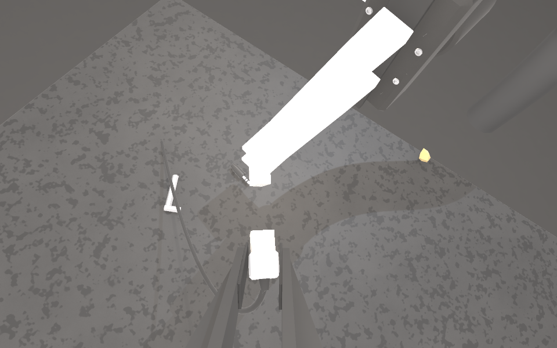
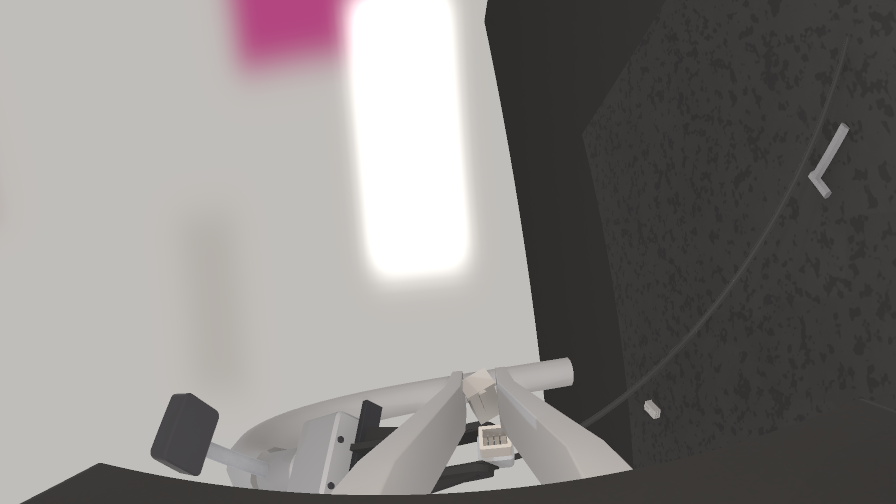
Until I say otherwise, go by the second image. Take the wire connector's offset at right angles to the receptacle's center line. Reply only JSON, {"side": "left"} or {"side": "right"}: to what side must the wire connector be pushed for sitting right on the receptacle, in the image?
{"side": "right"}
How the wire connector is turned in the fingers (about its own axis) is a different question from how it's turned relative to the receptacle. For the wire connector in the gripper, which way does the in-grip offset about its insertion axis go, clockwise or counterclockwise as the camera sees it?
counterclockwise
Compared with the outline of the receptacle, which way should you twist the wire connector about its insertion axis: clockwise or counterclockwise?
Twist it clockwise.
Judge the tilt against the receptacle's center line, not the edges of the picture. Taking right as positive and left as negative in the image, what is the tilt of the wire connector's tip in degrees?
8°
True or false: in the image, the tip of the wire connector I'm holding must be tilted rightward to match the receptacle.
False
